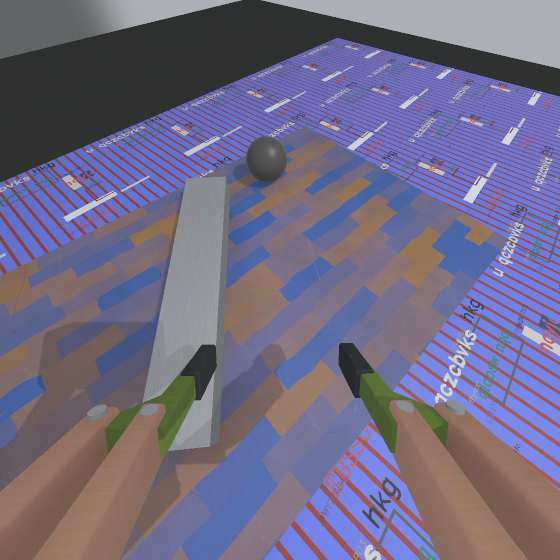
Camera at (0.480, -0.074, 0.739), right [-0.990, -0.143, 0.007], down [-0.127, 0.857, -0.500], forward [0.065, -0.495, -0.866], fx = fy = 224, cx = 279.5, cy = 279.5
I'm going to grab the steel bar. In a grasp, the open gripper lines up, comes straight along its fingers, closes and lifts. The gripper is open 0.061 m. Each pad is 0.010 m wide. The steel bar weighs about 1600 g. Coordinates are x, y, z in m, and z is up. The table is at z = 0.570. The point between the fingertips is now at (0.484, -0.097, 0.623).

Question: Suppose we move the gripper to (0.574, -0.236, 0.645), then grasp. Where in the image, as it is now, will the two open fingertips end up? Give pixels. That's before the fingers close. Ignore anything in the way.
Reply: (144, 140) and (226, 140)

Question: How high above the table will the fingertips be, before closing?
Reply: 0.075 m

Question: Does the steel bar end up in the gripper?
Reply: No.
